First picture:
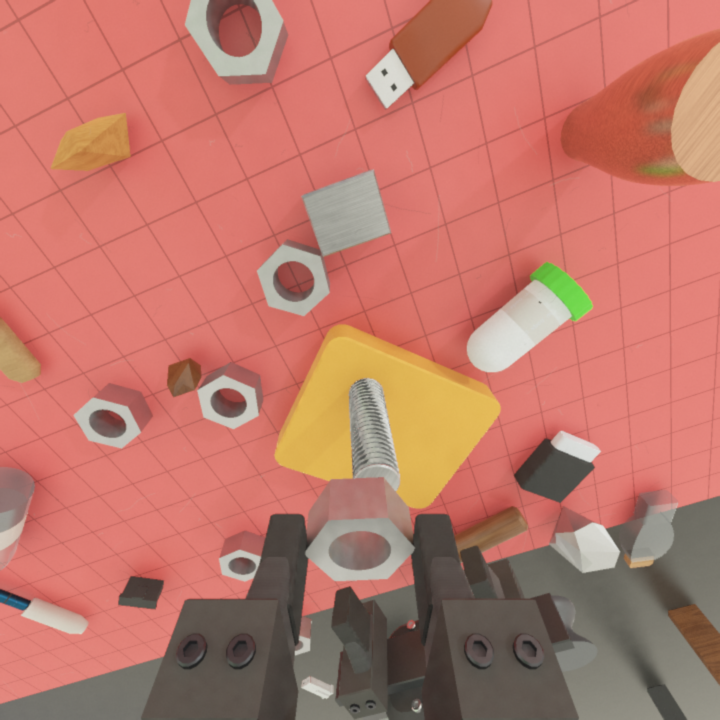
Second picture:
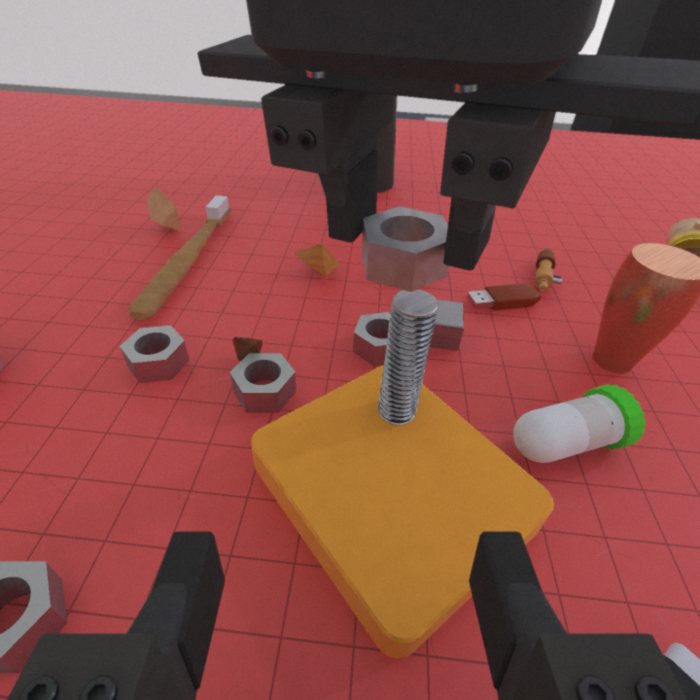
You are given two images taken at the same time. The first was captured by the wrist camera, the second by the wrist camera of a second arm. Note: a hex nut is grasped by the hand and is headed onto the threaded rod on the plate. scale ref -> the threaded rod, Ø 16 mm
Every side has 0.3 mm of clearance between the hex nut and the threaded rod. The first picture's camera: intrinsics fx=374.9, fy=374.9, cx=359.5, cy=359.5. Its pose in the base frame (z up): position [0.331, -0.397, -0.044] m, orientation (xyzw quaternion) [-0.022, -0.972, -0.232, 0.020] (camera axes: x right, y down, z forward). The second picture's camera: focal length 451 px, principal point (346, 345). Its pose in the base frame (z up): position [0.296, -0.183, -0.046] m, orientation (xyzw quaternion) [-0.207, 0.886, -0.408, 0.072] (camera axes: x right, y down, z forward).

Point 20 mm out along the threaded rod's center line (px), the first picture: (383, 537)

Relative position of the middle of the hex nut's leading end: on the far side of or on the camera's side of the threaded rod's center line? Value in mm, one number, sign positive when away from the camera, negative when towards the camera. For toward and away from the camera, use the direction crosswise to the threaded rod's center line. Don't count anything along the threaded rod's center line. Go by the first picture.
-2

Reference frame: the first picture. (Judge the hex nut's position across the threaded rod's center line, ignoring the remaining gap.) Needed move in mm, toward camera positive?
-2 mm
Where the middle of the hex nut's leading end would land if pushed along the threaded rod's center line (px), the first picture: (357, 481)
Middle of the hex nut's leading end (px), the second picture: (403, 266)
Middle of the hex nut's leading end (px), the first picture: (358, 508)
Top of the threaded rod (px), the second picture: (415, 301)
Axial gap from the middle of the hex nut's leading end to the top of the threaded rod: 11 mm
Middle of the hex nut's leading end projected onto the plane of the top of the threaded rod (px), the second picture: (399, 293)
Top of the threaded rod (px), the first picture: (376, 483)

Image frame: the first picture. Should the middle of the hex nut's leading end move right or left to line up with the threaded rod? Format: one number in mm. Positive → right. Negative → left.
6
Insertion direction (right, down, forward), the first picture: [-0.05, -0.45, 0.89]
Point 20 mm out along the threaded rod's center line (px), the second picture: (424, 247)
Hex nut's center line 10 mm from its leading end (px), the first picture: (359, 539)
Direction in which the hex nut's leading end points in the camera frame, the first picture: [-0.03, -0.48, 0.87]
